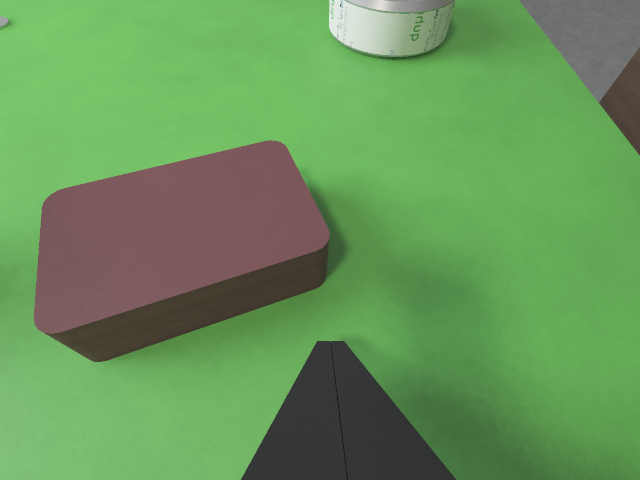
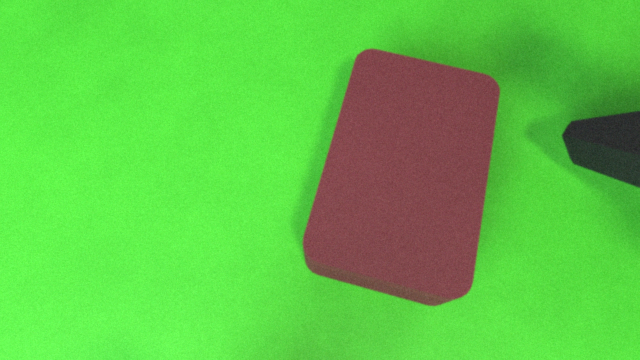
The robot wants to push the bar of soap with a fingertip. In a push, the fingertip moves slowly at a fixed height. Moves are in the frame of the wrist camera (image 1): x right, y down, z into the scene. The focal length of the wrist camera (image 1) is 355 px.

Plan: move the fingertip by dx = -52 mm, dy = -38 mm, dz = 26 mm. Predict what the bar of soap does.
It slides along with almost no turn.

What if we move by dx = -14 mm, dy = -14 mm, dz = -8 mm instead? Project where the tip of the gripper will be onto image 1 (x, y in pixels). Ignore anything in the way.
(282, 324)
